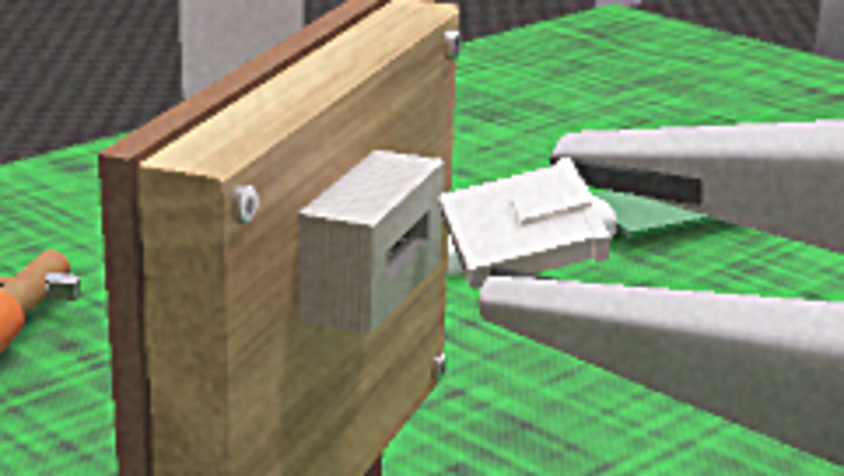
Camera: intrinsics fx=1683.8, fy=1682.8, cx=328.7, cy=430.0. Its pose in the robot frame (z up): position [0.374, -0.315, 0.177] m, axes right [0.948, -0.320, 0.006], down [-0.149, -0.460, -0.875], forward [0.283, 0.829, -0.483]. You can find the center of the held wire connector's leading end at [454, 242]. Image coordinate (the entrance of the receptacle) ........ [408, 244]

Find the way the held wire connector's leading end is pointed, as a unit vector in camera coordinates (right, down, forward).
[-0.97, 0.25, -0.04]
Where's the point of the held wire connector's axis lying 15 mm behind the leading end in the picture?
[549, 217]
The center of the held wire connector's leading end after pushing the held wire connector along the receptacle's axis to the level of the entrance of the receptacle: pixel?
[412, 235]
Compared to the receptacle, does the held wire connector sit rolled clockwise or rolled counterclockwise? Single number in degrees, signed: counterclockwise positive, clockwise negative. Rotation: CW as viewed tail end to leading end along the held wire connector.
22
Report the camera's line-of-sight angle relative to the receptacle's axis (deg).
71
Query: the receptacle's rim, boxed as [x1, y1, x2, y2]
[386, 209, 429, 281]
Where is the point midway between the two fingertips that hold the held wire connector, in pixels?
[522, 222]
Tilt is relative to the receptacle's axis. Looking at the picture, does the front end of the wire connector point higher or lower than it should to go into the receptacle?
lower
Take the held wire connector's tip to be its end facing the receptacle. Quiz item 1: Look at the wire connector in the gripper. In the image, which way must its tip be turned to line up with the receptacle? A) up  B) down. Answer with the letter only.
A
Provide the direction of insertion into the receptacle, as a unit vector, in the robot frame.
[-0.74, 0.67, 0.00]
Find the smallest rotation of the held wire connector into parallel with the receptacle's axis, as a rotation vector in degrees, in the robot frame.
[8, 9, -32]
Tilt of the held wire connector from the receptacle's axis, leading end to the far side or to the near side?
Near side
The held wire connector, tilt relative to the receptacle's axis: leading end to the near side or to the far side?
Near side
